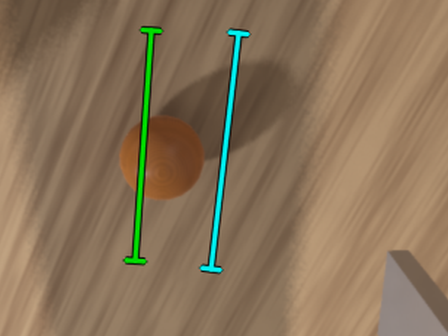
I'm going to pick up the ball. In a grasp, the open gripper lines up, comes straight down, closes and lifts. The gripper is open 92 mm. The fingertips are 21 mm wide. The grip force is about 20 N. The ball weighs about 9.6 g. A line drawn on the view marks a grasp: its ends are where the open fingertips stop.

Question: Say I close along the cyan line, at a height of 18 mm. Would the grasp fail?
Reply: Yes.
